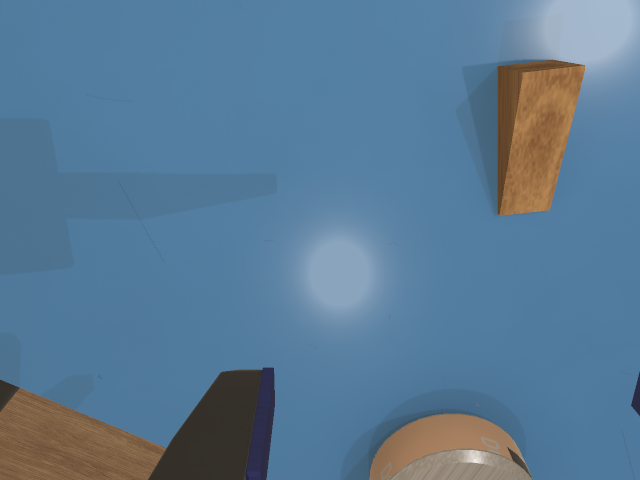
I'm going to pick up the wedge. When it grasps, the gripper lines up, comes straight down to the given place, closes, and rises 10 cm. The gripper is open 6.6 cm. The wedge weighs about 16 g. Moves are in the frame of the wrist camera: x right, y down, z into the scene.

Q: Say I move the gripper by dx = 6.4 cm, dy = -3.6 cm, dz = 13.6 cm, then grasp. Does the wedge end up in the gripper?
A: No

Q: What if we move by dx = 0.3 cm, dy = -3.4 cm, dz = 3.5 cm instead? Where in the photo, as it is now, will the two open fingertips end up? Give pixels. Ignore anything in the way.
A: [300, 210] and [568, 211]

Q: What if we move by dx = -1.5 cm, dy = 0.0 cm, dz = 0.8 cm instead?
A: [201, 374] and [534, 375]

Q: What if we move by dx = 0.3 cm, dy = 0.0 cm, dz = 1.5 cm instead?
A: [293, 366] and [605, 367]

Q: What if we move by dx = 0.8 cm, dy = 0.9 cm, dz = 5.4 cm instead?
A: [318, 368] and [553, 368]
